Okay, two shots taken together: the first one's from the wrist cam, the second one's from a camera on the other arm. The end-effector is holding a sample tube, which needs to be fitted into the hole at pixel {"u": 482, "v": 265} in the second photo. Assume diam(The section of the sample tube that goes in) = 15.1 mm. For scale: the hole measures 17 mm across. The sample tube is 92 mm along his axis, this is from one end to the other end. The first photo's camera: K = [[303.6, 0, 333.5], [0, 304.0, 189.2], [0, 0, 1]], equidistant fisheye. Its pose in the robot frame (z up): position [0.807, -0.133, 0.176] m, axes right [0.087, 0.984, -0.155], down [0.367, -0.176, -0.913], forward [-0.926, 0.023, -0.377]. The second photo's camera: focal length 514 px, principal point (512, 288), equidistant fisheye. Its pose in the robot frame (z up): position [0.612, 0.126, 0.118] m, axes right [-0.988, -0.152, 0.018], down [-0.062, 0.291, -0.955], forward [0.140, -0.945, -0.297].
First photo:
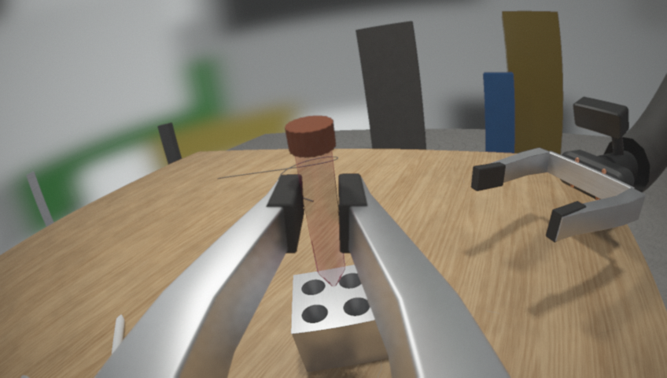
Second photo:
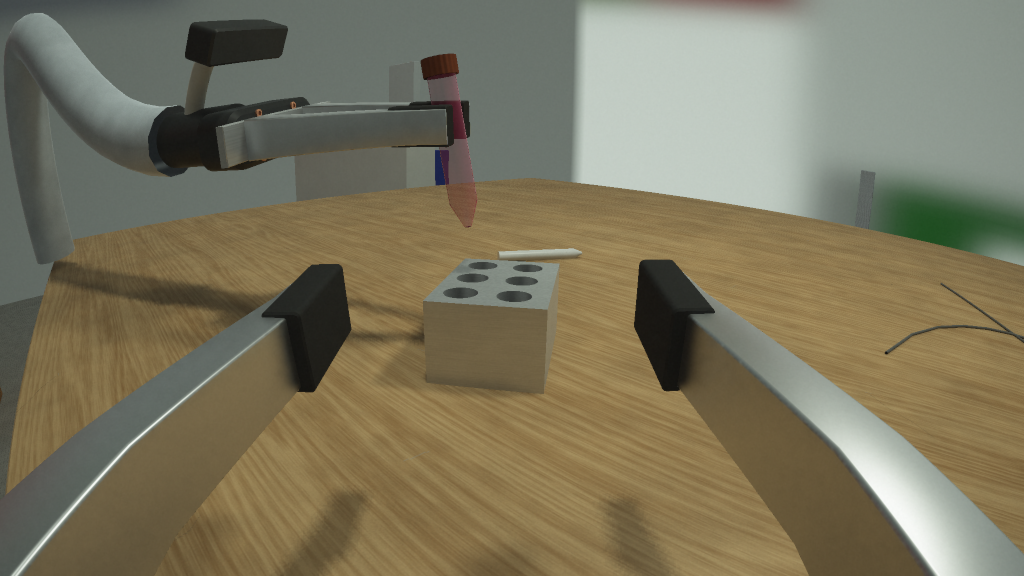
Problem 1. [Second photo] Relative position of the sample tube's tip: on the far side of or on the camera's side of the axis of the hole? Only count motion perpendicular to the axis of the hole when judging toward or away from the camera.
Camera's side

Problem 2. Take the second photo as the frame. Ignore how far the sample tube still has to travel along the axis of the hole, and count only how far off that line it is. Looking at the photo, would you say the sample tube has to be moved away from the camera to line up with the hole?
Yes

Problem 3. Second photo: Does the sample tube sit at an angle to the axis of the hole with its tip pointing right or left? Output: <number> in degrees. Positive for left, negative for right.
-10

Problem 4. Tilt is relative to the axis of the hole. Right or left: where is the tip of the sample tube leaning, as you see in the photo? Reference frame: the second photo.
right
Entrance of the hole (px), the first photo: (314, 313)
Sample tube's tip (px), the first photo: (333, 284)
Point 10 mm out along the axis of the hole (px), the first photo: (311, 302)
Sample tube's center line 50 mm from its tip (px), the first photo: (322, 212)
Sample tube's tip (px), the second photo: (468, 226)
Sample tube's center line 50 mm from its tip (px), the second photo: (451, 134)
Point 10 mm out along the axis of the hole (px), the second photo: (482, 248)
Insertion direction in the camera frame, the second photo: [-0.02, 0.95, 0.30]
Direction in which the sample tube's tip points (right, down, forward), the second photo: [0.16, 0.94, 0.30]
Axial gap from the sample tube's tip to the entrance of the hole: 25.2 mm
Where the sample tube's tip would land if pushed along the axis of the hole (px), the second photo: (468, 272)
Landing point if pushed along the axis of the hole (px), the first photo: (340, 315)
